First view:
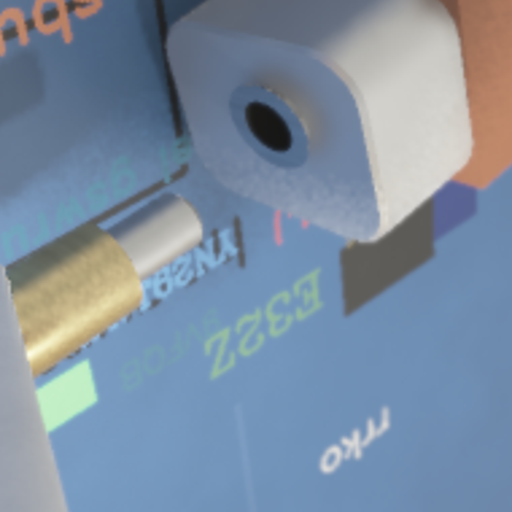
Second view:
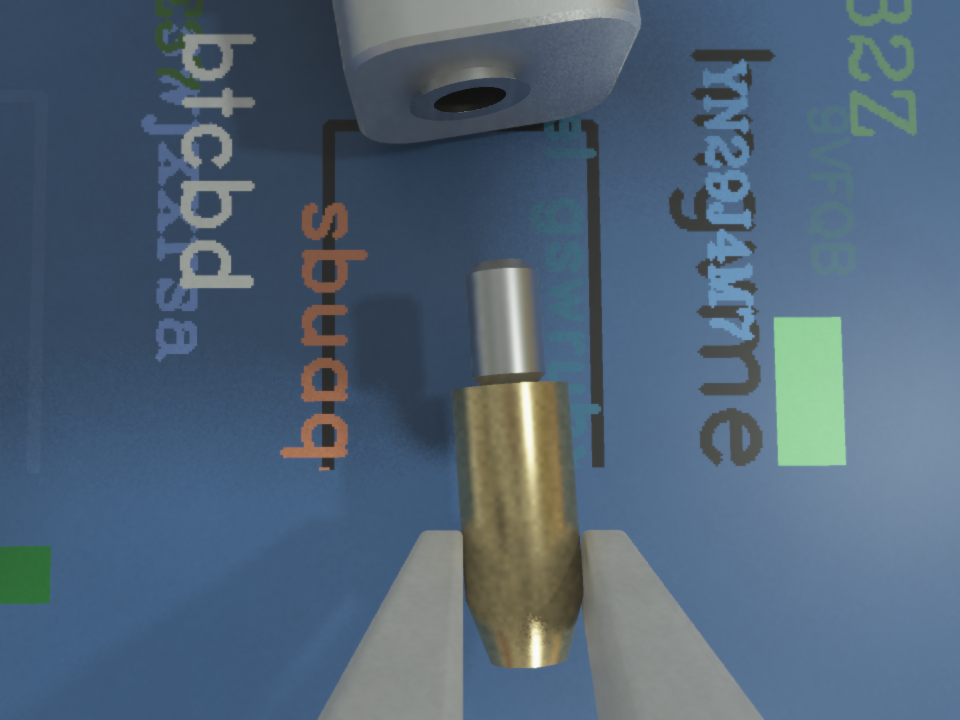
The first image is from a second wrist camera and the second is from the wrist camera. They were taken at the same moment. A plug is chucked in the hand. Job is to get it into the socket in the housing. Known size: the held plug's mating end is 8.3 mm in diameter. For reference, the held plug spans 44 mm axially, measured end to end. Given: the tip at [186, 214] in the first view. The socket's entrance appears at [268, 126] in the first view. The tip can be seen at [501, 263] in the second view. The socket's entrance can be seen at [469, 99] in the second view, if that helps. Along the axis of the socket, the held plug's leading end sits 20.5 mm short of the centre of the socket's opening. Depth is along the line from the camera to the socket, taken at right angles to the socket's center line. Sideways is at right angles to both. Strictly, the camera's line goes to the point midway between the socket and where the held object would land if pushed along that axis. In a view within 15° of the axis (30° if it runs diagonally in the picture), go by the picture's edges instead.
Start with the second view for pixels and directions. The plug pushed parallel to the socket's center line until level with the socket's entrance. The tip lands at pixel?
[470, 88]
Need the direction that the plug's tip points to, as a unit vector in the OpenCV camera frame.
[-0.07, -0.99, 0.08]
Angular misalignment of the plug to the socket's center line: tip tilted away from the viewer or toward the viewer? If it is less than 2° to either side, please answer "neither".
neither
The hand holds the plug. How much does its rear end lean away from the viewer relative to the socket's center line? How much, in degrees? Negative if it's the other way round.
0
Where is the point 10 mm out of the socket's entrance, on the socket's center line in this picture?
[484, 181]
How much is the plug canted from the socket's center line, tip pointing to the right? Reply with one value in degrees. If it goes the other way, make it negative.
6
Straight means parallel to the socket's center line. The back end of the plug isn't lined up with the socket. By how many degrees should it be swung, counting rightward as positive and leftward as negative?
+6°
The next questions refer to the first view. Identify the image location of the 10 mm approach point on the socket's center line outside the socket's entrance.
[219, 164]
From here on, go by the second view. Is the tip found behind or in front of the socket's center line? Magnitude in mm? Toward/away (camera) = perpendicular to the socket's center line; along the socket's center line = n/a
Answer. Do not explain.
in front, 4.0 mm
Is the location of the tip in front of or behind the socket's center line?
in front
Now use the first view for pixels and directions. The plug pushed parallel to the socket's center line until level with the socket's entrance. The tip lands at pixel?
[289, 133]
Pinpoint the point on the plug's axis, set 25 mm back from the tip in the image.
[41, 309]
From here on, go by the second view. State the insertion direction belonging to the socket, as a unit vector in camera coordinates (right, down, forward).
[-0.17, -0.98, 0.07]
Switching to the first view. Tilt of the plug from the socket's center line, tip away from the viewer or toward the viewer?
away
